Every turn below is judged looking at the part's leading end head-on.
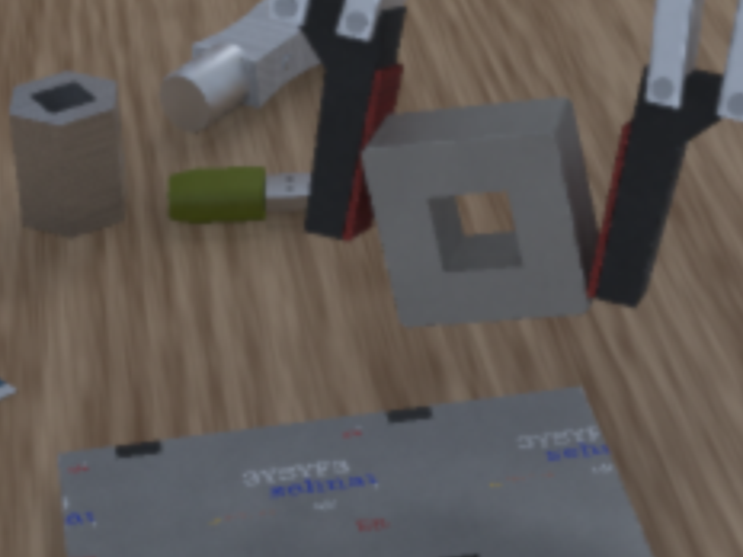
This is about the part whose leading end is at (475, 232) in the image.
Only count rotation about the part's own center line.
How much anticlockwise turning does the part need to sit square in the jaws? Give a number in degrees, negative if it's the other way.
-19

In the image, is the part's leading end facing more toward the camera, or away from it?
toward
